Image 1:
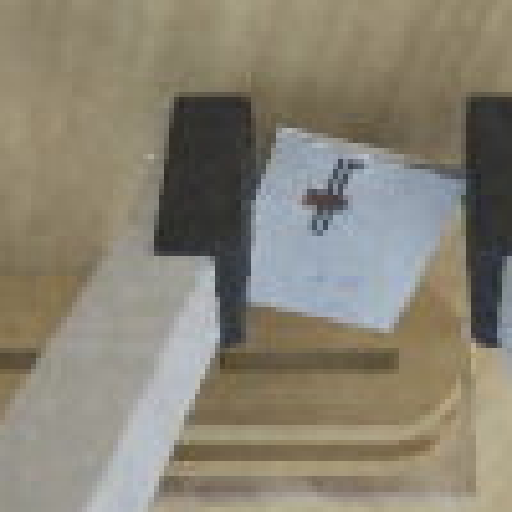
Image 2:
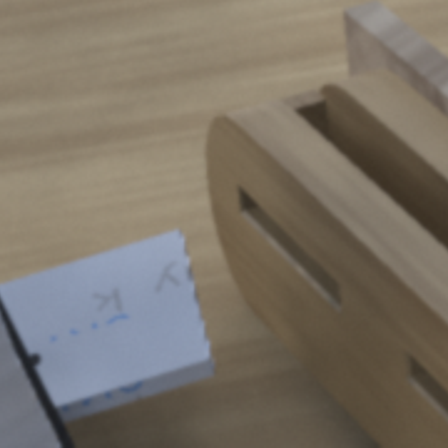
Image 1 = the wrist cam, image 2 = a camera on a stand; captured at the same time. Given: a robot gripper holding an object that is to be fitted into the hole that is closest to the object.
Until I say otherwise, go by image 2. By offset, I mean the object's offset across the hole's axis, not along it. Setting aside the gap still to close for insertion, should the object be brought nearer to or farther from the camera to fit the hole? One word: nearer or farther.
nearer
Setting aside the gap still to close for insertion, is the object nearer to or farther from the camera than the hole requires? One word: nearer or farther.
farther
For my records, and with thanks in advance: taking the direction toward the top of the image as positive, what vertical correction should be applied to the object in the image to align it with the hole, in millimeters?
+2 mm
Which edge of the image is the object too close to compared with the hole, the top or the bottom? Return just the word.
bottom
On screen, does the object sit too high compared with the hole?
No
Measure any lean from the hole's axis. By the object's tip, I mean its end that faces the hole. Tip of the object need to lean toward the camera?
No
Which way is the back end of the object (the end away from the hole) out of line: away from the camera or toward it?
Away from the camera
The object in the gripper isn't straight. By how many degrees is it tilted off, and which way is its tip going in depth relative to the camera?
19.3°, tip toward the camera
